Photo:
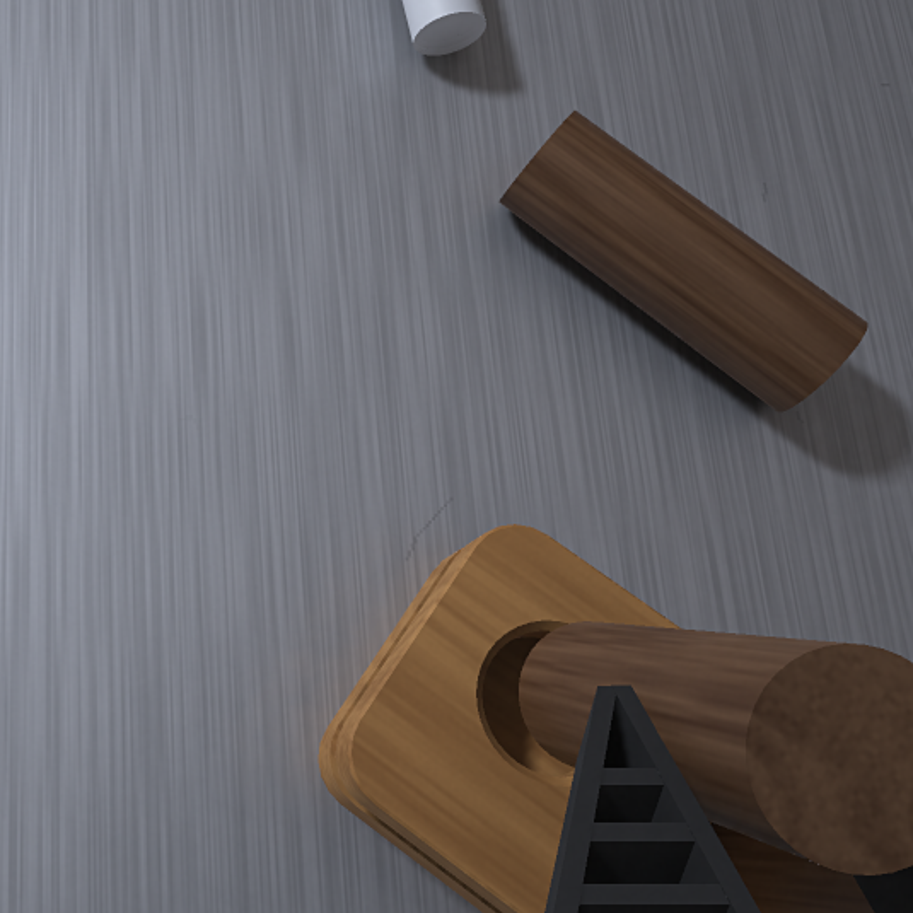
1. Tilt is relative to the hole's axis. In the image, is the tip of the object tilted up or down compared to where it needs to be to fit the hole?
up
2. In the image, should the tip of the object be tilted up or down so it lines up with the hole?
down
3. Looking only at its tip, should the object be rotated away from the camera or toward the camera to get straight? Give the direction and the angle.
Toward the camera, 4°
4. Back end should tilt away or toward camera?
away
